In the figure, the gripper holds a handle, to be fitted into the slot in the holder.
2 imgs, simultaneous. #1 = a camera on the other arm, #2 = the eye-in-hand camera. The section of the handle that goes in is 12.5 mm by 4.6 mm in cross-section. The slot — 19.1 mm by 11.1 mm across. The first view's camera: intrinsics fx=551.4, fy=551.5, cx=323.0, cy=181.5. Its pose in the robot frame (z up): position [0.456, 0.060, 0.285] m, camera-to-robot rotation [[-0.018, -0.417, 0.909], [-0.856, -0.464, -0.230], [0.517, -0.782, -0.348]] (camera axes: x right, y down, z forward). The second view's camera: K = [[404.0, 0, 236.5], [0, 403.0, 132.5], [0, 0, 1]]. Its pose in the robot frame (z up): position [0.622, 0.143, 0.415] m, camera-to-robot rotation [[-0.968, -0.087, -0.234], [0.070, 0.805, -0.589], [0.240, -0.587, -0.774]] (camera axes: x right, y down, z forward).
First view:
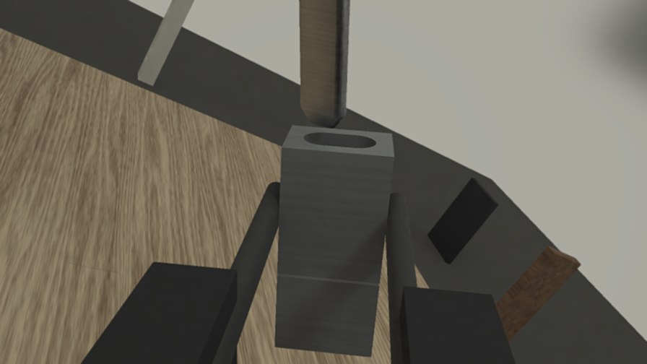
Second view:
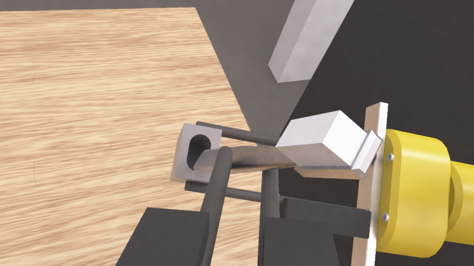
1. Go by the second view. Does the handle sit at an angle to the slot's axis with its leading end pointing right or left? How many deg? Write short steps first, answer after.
Leading end at [199, 161]
50 mm back along its center line: [241, 159]
If it were straight, that would be at [214, 150]
The difference has a component of 27.2 px right
At about 2.59 px/mm, that's 27.2 / 2.59 = 10.5 mm
Its tail end leans asin(10.5 / 50) = 12° that way, so its leading end points left
=> 12° left
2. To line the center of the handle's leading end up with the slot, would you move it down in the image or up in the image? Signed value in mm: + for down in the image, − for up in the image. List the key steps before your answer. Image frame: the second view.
Leading end at [199, 161], slot at [198, 152]
Gap along the axis ≈ 4.2 mm
Pushed straight in, it lands at [198, 161]
Its miss has a component of 9.2 px down in the image
Scale that way ≈ 1.96 px/mm
Offset = 9.2 / 1.96 = 4.7 mm
=> -4.7
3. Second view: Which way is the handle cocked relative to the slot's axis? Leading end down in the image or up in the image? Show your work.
Leading end at [199, 161]
50 mm back along its center line: [241, 159]
If it were straight, that would be at [214, 150]
The difference has a component of 8.4 px down in the image
At about 2.61 px/mm, that's 8.4 / 2.61 = 3.2 mm
Its tail end leans asin(3.2 / 50) = 4° that way, so its leading end points up in the image
=> up
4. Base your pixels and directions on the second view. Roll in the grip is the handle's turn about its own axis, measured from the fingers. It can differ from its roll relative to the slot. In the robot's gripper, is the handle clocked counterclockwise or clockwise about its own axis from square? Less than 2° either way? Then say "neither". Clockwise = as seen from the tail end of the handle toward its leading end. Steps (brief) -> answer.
Across its leading end, its midline runs from [195, 167] to [203, 155]
Square in the fingers, that would run from [199, 168] to [200, 153]
So it's rolled about 29° clockwise
=> clockwise
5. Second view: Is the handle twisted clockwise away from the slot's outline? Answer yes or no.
Yes
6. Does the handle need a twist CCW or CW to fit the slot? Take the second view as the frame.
It needs a 24° twist CCW.
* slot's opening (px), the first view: [339, 140]
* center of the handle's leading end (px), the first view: [322, 123]
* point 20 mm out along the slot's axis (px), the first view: [345, 63]
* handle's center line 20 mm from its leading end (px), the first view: [323, 49]
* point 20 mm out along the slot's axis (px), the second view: [203, 148]
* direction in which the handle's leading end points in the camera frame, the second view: [-0.40, 0.08, 0.91]
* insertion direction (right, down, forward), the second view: [-0.20, 0.15, 0.97]
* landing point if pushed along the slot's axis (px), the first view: [321, 139]
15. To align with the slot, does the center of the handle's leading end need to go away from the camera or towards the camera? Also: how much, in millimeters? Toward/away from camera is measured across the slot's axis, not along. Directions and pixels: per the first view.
0.5 mm away
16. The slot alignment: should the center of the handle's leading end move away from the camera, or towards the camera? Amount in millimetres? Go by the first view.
0.5 mm away
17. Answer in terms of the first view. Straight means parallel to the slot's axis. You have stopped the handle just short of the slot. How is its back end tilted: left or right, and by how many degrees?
Left, 2°
